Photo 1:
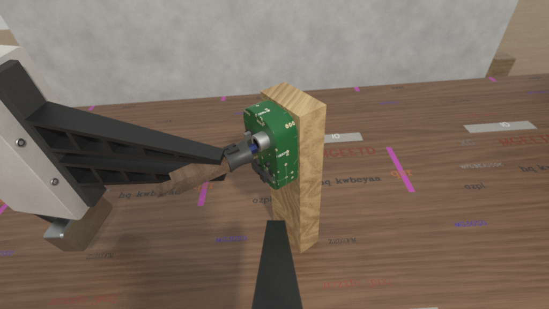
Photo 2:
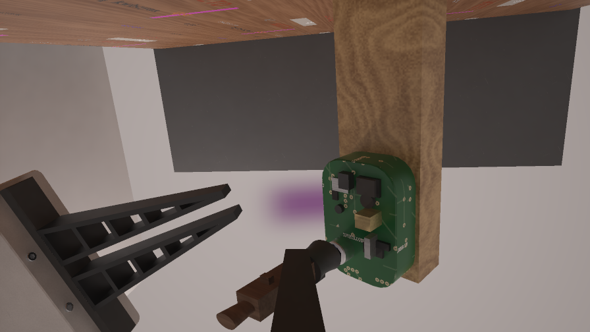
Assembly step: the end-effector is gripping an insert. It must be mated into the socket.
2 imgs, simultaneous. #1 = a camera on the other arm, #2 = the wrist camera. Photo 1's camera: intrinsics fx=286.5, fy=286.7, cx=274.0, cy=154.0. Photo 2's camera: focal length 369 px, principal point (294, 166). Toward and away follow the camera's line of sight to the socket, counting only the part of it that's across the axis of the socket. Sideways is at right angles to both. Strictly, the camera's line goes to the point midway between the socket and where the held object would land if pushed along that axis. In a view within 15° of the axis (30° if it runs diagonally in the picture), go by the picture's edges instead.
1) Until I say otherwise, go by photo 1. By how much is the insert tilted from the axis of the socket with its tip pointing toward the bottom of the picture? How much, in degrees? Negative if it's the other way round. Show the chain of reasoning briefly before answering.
Tip at (256, 147)
50 mm back along its center line: (177, 182)
If it were straight, that would be at (178, 184)
The difference has a component of 2.3 px toward the top of the picture
At about 1.81 px/mm, that's 2.3 / 1.81 = 1.3 mm
Its rear end leans asin(1.3 / 50) = 1° that way, so its tip points toward the bottom of the picture
Final answer: 1

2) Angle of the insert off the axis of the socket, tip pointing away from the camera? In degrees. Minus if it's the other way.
-6

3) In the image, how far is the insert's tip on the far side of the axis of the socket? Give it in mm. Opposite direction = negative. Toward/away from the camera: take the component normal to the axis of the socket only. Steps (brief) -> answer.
Photo 1: tip at (256, 147), socket at (255, 143)
Photo 2: tip at (332, 249), socket at (335, 253)
Let g be the gap along the axis, d the offset away from photo 1's camera, and s the offset downward in photo 1
s ≈ 2.2 mm
In photo 1 it looks 1.0 mm out along the axis: 0.93 g + 0.37 d = 1.0
In photo 2 it looks 0.3 mm out along the axis: 0.74 g - 0.67 d + 0.01 s = 0.3
Solving: g = 0.9 mm, d = 0.5 mm
Final answer: 0.5
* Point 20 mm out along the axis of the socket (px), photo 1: (227, 157)
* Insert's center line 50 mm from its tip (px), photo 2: (252, 303)
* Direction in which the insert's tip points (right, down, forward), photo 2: [0.63, -0.21, 0.74]
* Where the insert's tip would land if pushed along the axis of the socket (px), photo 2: (333, 249)
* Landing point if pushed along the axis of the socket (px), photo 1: (257, 147)
